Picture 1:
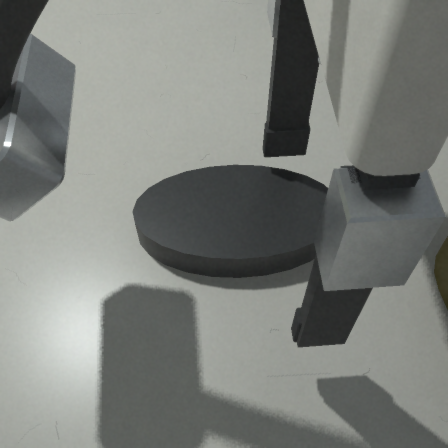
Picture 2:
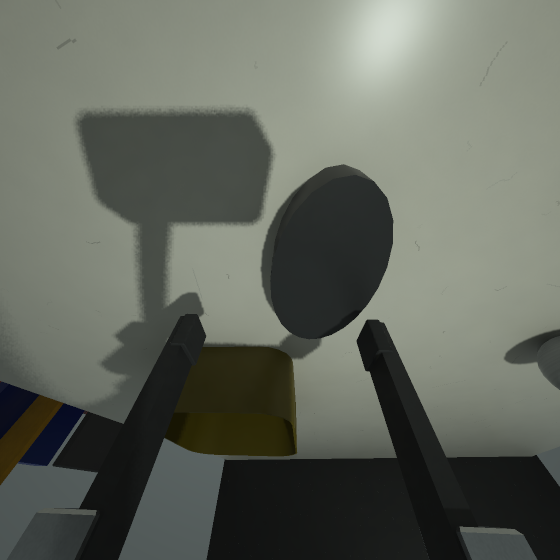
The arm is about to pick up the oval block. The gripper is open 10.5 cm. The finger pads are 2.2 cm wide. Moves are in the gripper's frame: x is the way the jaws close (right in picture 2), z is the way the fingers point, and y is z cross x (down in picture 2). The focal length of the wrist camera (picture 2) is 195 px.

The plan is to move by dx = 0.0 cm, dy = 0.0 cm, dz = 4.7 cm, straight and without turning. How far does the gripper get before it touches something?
About 1.2 cm

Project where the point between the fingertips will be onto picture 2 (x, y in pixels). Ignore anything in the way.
[282, 281]

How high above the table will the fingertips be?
-1.5 cm
